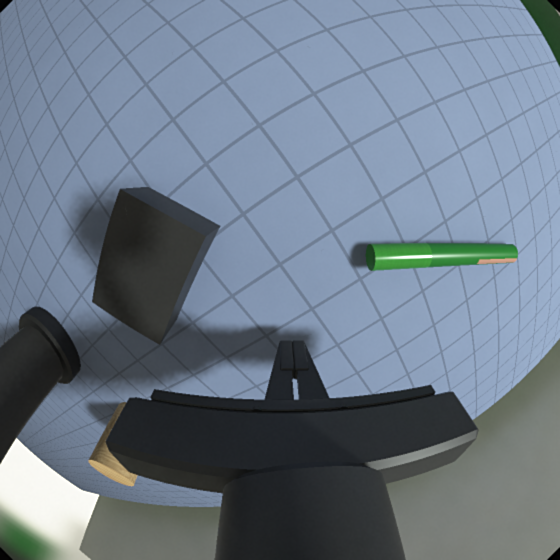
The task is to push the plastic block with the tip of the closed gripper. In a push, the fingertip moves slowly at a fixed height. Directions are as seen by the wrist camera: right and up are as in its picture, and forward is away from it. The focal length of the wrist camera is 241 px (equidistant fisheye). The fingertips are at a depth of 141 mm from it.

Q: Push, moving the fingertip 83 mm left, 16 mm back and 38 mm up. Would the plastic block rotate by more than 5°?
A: Yes.

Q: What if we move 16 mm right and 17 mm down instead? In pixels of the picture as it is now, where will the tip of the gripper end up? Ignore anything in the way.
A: (317, 370)

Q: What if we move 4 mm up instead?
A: (291, 338)
